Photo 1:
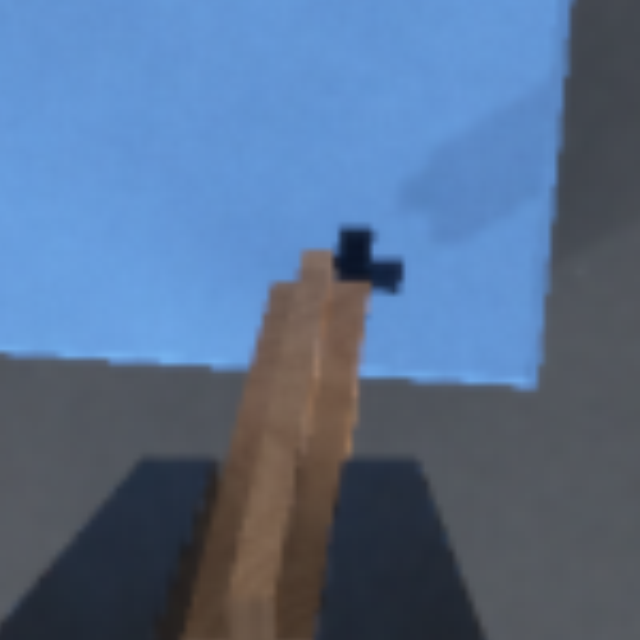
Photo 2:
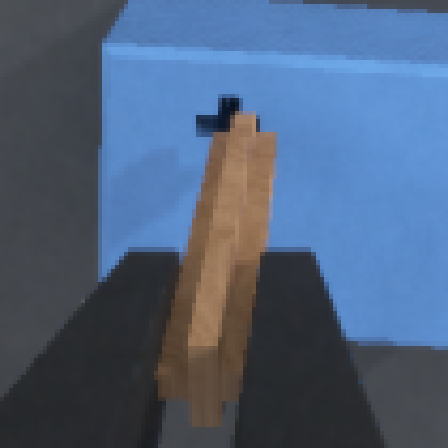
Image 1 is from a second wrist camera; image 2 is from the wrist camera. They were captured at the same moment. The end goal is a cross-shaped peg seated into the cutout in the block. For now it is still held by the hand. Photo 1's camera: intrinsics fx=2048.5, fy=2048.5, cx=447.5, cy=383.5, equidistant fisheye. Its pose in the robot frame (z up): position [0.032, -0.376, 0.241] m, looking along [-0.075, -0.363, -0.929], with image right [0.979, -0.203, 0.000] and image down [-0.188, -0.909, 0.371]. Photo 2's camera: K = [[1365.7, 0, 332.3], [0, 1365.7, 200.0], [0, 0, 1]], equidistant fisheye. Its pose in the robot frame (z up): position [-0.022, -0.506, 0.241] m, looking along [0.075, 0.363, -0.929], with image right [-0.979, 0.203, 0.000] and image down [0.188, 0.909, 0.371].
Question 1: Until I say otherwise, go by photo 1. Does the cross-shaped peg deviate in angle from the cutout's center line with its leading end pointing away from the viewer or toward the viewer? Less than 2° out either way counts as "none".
none
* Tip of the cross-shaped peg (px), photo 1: [319, 294]
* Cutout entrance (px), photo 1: [353, 274]
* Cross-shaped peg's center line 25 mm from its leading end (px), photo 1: [302, 385]
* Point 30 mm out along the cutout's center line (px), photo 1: [339, 379]
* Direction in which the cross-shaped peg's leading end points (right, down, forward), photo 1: [0.00, -0.37, 0.93]
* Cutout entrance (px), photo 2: [228, 127]
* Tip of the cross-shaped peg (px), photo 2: [245, 142]
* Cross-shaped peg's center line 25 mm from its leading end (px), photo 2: [234, 202]
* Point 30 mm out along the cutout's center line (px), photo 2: [212, 197]
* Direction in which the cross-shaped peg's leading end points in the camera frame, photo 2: [0.00, -0.37, 0.93]
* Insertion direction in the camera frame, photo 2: [0.00, -0.37, 0.93]
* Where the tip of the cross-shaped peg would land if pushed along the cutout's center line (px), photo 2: [248, 127]
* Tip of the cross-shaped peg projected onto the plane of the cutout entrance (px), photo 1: [323, 273]
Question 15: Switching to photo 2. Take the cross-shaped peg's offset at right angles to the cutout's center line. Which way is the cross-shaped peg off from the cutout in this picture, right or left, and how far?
Right, 3.1 mm
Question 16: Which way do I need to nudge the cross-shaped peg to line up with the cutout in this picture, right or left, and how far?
Left, 3.1 mm
